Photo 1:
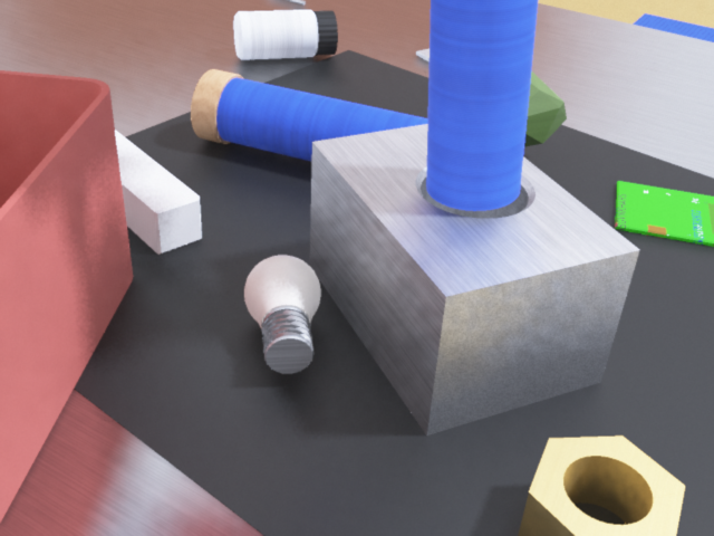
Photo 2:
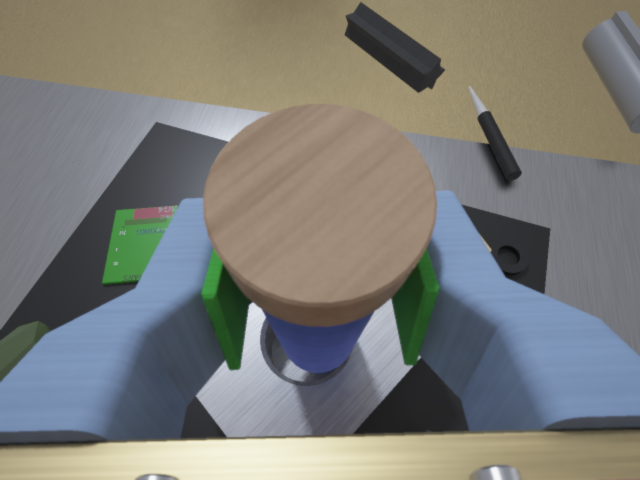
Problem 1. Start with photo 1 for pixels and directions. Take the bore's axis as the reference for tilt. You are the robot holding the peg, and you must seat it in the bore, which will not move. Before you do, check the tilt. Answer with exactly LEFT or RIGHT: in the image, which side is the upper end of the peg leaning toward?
LEFT
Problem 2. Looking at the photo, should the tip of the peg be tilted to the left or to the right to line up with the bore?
To the left.
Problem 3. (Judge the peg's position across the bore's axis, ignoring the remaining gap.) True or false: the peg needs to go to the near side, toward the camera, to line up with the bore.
False
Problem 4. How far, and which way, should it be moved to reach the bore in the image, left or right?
0.7 mm right
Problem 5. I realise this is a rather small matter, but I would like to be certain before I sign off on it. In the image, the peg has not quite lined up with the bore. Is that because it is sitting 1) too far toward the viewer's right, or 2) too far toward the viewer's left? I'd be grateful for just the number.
2
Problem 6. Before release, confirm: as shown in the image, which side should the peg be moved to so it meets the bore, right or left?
Right
